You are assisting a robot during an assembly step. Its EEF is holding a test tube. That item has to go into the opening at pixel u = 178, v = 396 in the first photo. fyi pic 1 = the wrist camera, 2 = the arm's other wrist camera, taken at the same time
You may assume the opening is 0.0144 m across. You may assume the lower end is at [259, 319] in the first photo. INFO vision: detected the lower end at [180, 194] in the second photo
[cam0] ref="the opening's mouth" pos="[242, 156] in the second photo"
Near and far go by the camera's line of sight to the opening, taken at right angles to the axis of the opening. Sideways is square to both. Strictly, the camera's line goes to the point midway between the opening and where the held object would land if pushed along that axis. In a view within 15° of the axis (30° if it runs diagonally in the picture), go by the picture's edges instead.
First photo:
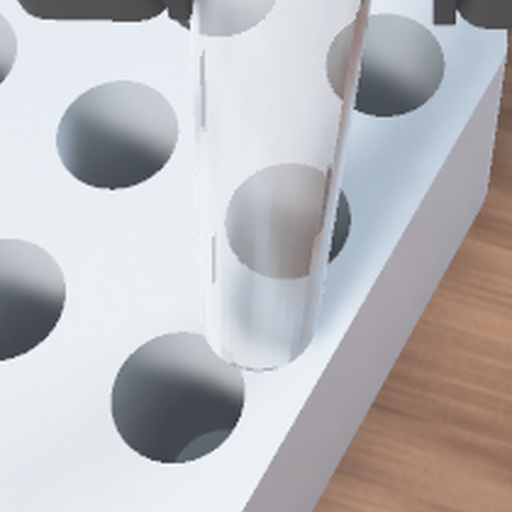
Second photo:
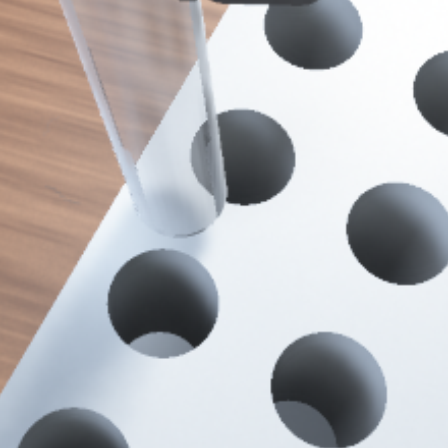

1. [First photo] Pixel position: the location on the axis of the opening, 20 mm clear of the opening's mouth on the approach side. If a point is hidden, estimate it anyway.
[147, 336]
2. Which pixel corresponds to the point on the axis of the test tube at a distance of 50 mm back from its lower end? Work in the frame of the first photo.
[274, 81]
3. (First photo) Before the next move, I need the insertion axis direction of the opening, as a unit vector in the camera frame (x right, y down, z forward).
[0.00, 0.46, 0.89]
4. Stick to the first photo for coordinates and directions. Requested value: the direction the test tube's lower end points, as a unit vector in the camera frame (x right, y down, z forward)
[-0.11, 0.48, 0.87]
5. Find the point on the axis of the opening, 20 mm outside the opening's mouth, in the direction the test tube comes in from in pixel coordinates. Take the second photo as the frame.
[255, 90]
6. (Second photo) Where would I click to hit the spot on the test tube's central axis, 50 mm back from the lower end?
[133, 8]
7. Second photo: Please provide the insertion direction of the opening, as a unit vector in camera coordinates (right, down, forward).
[0.00, 0.46, 0.89]
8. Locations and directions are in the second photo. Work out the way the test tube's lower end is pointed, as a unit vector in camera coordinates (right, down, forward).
[0.11, 0.43, 0.90]
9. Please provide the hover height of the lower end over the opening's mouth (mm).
4.0 mm
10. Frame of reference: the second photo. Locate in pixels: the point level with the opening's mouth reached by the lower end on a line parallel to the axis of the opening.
[179, 205]
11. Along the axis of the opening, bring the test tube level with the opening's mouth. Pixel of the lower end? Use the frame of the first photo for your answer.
[262, 331]
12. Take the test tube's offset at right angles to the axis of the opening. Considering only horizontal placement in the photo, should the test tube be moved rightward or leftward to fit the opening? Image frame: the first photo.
It should be moved leftward.
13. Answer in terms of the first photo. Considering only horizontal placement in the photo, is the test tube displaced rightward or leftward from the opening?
It's displaced rightward.
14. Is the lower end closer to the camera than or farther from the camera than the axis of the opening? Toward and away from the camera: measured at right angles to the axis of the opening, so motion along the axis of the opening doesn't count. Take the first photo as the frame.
Farther
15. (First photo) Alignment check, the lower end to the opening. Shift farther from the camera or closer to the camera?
Closer
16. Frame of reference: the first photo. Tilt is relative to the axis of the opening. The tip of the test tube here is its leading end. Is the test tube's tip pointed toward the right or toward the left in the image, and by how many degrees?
Toward the left, 6°
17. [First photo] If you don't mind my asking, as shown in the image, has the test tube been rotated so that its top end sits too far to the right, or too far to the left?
Its top end sits 6° too far to the right.
